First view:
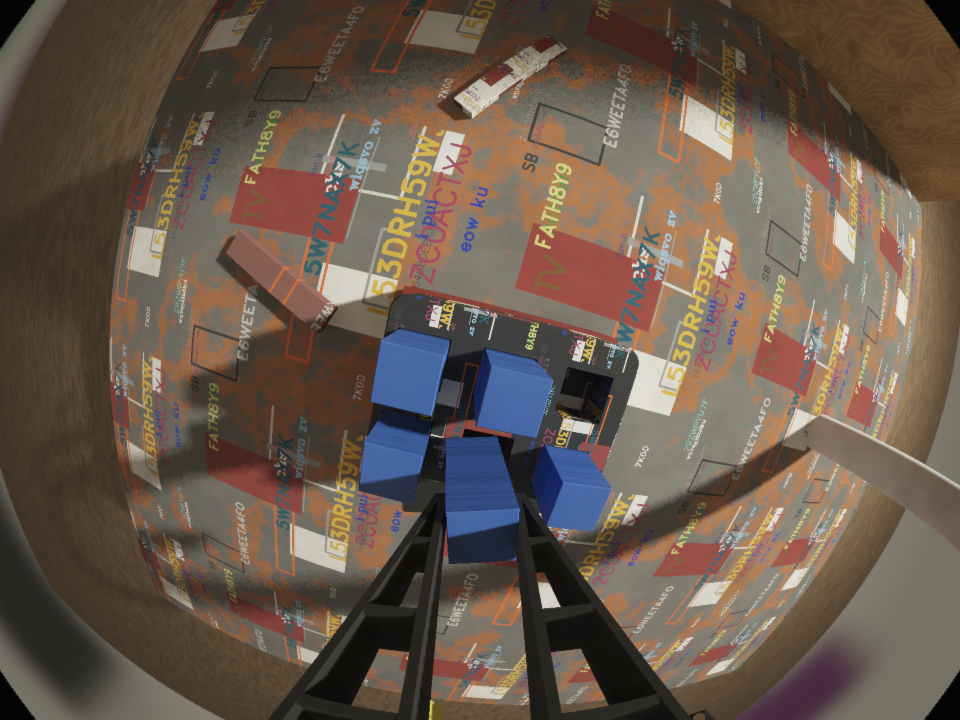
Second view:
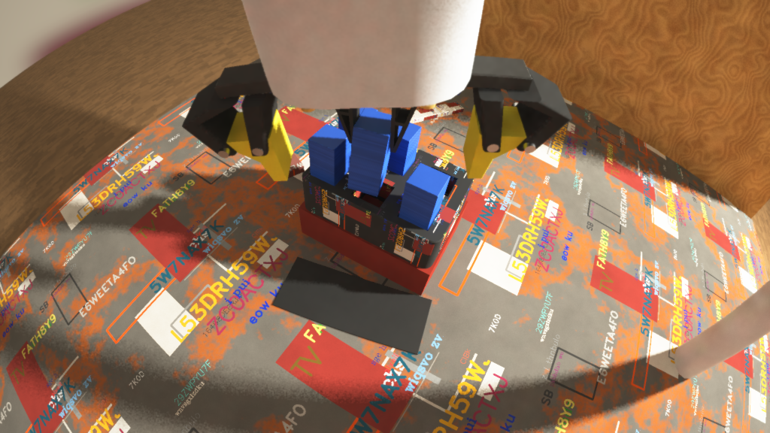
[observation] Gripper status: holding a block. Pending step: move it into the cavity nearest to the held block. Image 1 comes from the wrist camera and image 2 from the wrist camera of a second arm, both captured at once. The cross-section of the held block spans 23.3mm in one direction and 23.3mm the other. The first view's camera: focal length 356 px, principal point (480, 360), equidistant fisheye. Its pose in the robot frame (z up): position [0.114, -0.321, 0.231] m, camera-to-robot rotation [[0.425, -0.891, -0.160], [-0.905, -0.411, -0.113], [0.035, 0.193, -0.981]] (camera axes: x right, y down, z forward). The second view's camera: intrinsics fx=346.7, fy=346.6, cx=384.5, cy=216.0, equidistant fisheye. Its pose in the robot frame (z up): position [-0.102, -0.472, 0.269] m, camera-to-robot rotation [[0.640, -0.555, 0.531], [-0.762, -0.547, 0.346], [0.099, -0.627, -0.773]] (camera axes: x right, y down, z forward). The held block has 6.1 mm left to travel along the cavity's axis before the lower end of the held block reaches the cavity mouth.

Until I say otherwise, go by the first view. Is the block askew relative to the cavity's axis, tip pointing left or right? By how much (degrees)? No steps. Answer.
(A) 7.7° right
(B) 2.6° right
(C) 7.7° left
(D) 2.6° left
D
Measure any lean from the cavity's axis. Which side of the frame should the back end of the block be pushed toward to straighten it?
Left
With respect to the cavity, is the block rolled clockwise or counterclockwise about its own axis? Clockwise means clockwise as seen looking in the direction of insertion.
counterclockwise
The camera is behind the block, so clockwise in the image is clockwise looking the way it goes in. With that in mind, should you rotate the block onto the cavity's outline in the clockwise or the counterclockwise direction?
Rotate it in the clockwise direction.
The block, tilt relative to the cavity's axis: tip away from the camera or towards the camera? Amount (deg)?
0.7° towards
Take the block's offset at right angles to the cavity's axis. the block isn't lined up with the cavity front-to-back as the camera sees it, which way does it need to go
back, away from the camera
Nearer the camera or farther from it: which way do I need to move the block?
Farther from it.
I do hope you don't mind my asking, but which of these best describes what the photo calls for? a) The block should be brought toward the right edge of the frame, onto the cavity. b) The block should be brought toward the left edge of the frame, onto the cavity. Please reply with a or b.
a
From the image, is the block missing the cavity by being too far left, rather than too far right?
Yes
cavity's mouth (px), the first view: (483, 456)
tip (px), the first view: (471, 459)
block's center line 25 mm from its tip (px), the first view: (475, 487)
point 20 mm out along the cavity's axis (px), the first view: (485, 476)
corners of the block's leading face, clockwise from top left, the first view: (446, 437), (496, 436), (495, 479), (447, 481)
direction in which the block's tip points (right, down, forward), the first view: [-0.08, -0.20, 0.98]
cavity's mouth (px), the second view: (373, 190)
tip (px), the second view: (366, 182)
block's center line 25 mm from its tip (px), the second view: (370, 158)
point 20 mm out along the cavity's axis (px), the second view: (375, 172)
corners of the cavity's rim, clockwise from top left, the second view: (367, 175), (394, 187), (379, 207), (350, 194)
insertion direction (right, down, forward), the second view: [-0.10, 0.63, 0.77]
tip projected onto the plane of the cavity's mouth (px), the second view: (366, 187)
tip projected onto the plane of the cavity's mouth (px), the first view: (471, 453)
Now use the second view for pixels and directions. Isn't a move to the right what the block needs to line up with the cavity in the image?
Yes
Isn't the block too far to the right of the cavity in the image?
No
